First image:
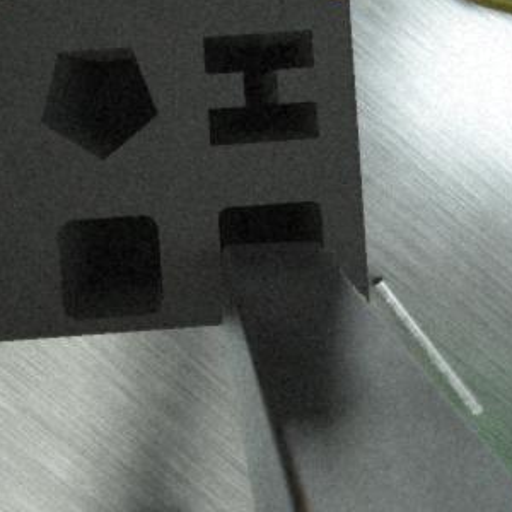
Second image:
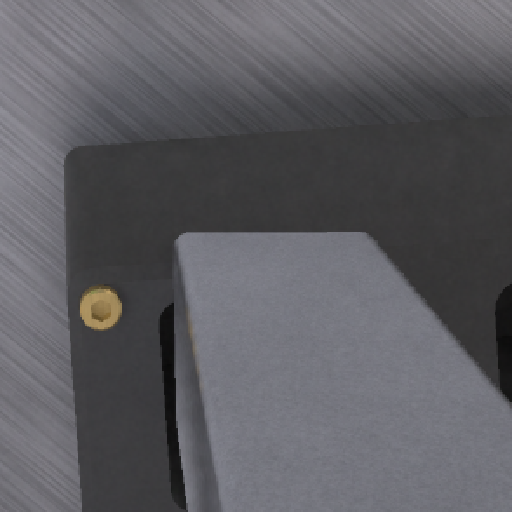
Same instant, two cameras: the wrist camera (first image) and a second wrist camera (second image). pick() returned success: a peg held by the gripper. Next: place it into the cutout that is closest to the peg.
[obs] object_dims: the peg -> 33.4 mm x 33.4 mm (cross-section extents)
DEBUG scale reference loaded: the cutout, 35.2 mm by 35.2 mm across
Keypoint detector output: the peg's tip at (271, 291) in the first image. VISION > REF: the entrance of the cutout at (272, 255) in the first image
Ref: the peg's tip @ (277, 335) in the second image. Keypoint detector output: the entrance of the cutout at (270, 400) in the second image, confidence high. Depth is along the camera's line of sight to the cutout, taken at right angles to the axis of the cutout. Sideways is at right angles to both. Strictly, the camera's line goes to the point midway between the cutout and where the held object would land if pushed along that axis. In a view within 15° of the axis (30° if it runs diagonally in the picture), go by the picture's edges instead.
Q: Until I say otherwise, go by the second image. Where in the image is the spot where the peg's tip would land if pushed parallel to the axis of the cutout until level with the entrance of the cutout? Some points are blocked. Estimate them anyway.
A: (274, 330)
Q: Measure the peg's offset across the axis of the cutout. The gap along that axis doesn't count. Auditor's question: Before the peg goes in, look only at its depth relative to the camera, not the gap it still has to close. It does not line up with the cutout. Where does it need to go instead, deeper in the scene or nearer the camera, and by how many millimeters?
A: Deeper in the scene, 10.4 mm
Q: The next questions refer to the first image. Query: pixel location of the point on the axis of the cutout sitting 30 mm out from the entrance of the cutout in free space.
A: (288, 290)
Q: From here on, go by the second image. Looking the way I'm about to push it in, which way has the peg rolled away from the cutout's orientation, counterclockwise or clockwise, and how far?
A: Clockwise, 3°.
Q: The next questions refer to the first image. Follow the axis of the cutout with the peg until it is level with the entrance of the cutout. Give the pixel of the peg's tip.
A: (270, 289)
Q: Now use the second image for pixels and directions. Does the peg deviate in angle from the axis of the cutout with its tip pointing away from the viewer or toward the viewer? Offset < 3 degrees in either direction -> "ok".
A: away
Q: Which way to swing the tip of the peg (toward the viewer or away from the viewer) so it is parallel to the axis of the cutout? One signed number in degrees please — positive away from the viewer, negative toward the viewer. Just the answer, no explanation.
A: -4
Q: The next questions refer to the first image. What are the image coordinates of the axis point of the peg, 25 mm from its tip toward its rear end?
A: (289, 330)
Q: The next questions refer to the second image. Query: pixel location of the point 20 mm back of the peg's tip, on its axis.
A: (299, 391)
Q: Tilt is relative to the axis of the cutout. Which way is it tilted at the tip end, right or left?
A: right
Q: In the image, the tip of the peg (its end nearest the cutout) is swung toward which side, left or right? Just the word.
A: right
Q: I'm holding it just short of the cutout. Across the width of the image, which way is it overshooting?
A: To the right.
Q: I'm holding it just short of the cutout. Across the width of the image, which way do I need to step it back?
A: To the left.
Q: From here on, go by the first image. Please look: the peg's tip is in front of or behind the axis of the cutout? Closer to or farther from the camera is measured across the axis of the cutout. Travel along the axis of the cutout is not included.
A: behind
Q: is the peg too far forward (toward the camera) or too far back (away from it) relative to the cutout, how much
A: too far back, 10.5 mm
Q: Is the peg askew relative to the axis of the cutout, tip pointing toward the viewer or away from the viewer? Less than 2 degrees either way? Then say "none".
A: toward
